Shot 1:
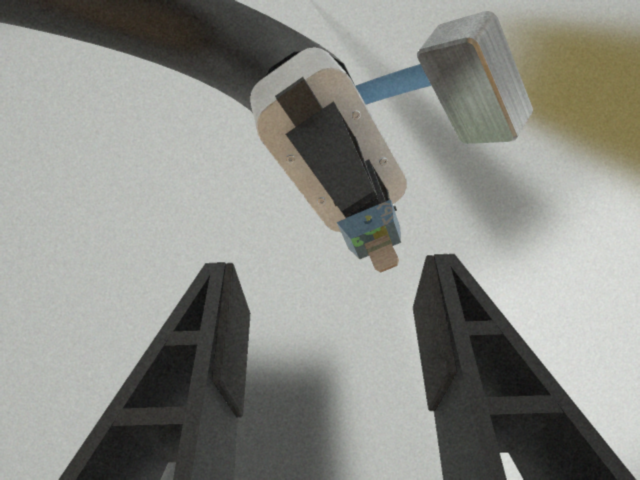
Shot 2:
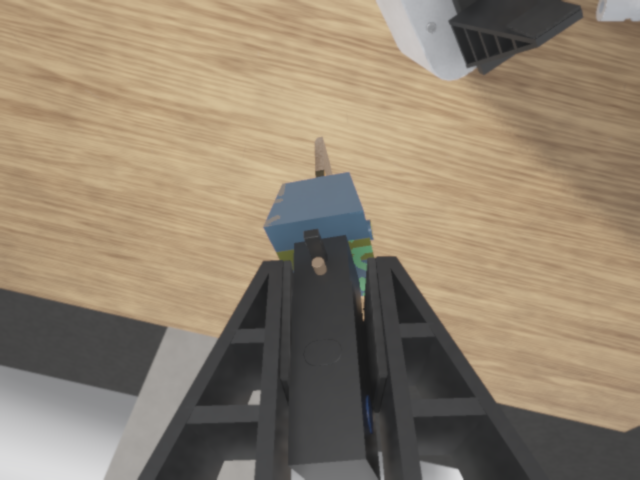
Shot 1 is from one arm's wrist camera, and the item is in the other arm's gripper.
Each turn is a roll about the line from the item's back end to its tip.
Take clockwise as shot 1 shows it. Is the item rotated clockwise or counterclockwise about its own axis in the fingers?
clockwise
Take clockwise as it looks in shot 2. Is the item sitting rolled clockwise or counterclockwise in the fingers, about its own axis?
counterclockwise
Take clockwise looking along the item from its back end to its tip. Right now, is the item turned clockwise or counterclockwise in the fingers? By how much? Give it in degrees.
10° counterclockwise
